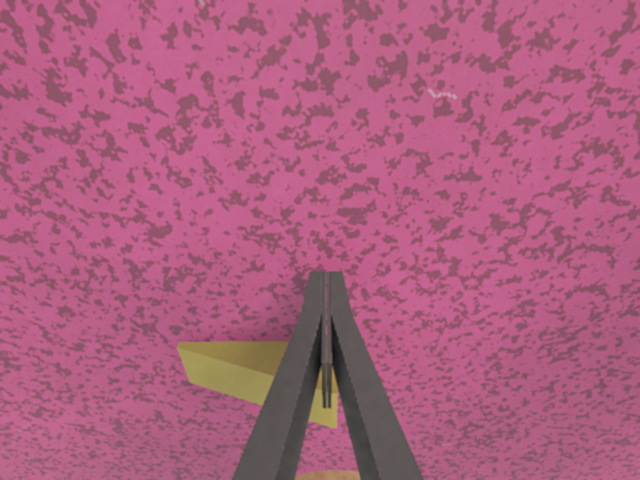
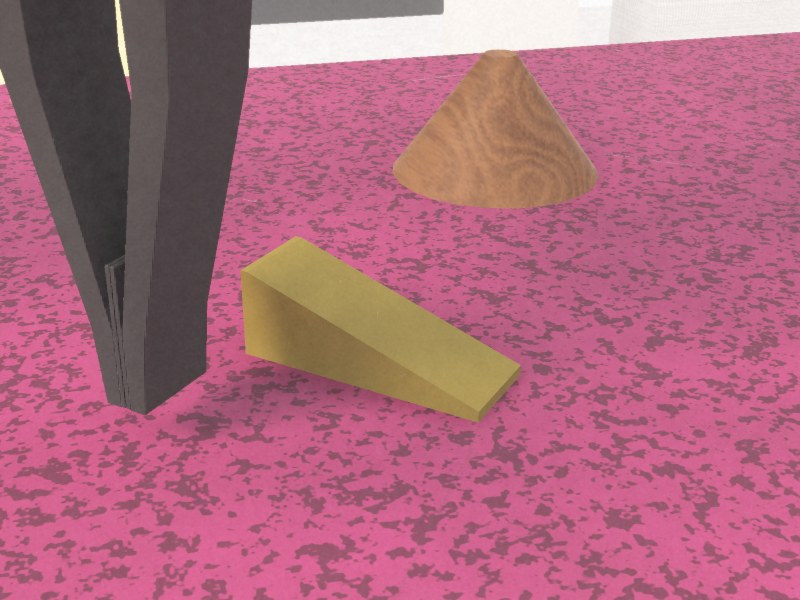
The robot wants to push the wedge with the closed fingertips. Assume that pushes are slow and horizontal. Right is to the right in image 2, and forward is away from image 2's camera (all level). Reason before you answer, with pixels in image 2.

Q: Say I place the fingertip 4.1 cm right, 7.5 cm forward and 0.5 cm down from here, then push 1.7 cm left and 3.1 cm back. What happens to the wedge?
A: Center of mass: (351, 327)
Path: (351, 268) to (283, 316)
Looking along the push, its line passes 2.1 cm right of the center of mass.
Pushing on the right turns it counterclockwise.
Answer: It slides, and turns counterclockwise by about 30° (seen from above).
